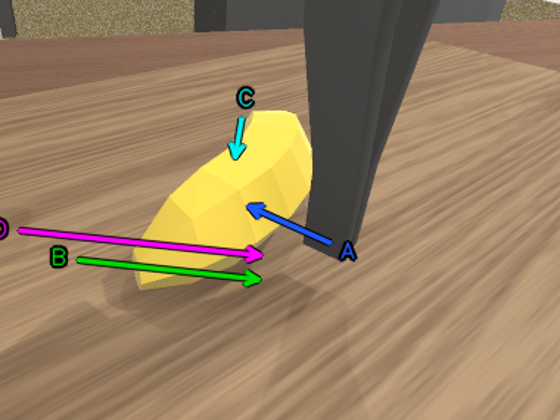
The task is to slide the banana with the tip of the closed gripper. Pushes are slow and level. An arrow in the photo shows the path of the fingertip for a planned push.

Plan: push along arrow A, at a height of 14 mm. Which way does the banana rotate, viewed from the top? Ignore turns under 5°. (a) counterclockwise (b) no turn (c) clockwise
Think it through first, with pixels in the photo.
The push goes from (329, 242) to (249, 206).
In the photo, it goes mostly left.
The center of mass is at (250, 178).
The push's line passes below the center of mass.
Pushing left, below the center of mass, turns it clockwise.
Answer: c
